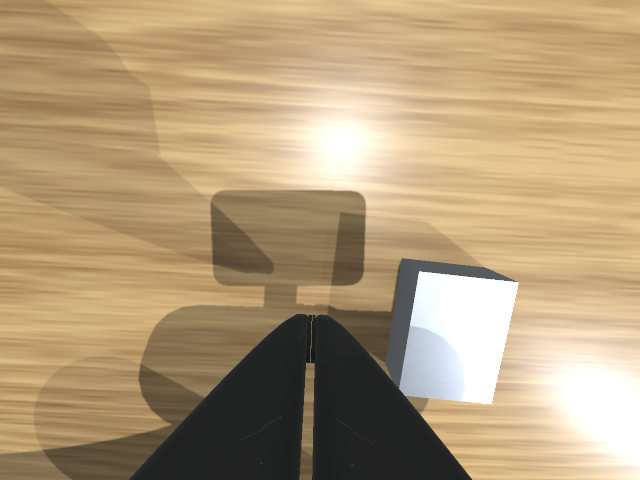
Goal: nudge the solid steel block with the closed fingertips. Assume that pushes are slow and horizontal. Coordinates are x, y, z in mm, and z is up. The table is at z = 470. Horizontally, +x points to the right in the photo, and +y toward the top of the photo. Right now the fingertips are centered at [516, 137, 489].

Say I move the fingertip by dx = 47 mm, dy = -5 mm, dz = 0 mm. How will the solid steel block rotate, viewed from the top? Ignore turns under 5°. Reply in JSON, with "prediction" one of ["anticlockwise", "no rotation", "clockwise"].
{"prediction": "no rotation"}

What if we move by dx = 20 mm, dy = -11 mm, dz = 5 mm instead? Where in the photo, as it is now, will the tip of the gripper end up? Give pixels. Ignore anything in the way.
[363, 352]

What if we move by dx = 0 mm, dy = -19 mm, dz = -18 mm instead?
[312, 342]
